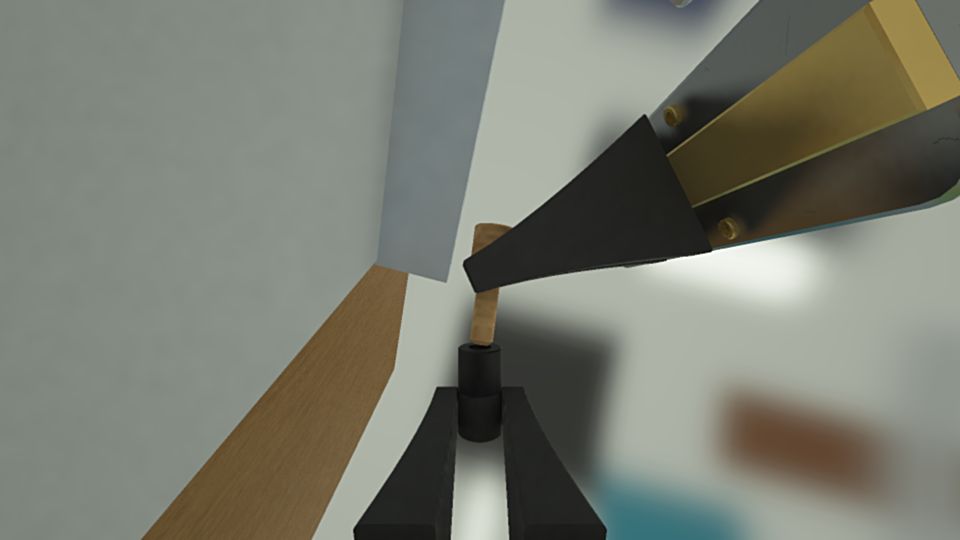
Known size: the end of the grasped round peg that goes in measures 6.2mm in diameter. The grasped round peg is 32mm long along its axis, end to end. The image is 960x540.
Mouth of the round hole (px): (479, 346)
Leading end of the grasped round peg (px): (480, 343)
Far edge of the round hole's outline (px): (480, 344)
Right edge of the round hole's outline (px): (491, 346)
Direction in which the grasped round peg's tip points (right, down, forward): [-0.13, 0.99, -0.07]
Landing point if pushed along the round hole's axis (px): (480, 347)
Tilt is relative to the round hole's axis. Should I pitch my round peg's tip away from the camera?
Yes.
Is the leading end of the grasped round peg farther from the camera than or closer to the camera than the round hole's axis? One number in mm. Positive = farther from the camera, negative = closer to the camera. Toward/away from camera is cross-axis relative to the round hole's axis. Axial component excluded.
-1.3
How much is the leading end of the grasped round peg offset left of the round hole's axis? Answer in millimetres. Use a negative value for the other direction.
-0.2
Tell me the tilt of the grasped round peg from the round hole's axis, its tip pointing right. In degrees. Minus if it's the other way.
-7
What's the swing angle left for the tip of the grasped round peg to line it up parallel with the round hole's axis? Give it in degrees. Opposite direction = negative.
-7
